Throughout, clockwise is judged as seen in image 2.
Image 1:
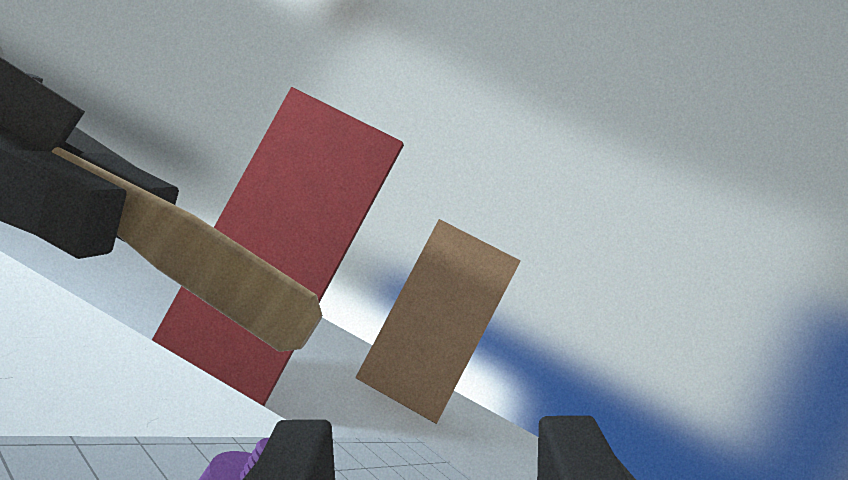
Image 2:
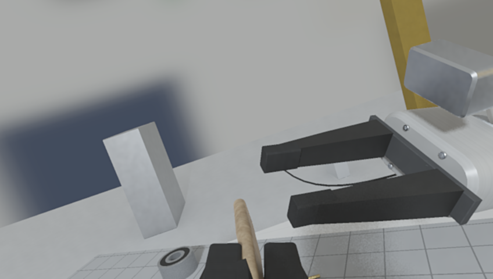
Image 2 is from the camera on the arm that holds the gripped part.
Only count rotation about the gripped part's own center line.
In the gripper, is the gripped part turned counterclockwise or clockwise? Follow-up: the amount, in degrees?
18 degrees counterclockwise
